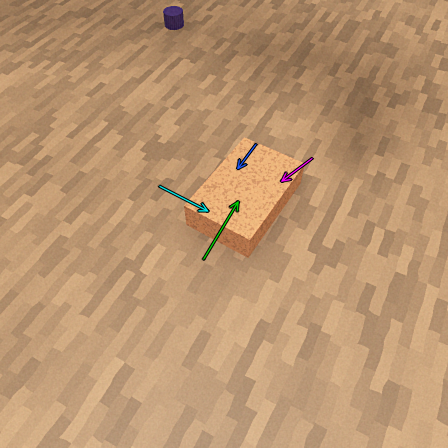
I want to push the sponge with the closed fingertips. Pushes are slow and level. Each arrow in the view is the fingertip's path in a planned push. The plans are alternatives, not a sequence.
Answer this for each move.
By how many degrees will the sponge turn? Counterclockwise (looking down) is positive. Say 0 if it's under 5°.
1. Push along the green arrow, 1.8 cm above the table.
0
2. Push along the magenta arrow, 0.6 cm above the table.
0
